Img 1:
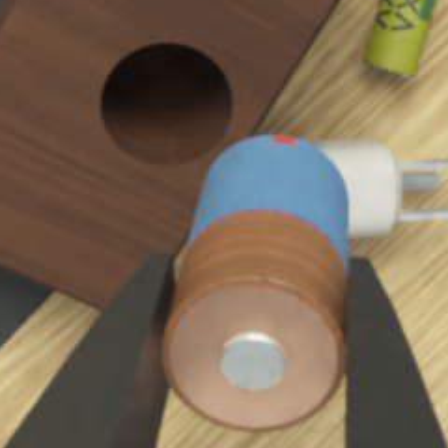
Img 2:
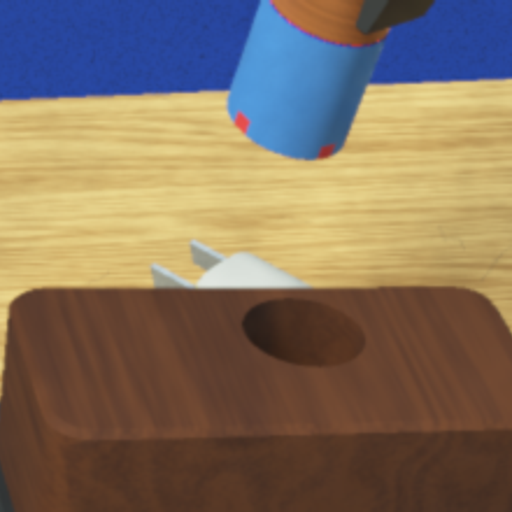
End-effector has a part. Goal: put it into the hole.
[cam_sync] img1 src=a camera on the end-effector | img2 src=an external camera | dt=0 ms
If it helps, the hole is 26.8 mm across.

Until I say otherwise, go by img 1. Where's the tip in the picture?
(275, 201)
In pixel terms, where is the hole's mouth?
(167, 105)
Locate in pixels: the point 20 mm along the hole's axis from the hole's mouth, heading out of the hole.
(173, 143)
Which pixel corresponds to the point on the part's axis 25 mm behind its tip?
(265, 271)
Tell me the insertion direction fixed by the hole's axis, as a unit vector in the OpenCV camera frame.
[-0.20, -0.43, 0.88]
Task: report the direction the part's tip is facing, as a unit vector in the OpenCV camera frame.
[-0.01, -0.45, 0.89]
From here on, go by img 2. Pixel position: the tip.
(286, 121)
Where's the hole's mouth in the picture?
(304, 332)
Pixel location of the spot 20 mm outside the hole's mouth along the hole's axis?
(318, 252)
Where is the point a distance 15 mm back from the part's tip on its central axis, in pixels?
(307, 63)
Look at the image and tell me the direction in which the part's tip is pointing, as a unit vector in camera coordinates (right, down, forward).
[-0.37, 0.66, 0.66]
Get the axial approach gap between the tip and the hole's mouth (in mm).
42.2
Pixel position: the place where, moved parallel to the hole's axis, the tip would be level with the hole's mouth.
(258, 292)
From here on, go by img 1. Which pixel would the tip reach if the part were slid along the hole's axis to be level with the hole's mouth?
(248, 115)
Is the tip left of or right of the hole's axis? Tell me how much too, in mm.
15.6 mm right
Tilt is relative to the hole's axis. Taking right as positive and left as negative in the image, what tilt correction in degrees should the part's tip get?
-11°
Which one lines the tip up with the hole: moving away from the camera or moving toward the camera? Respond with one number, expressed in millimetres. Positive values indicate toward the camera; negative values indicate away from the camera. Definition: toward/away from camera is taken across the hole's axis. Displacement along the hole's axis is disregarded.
+6.0
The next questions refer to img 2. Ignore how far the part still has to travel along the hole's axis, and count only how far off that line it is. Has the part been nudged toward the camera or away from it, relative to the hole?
Away from it
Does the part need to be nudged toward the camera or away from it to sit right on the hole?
Toward it
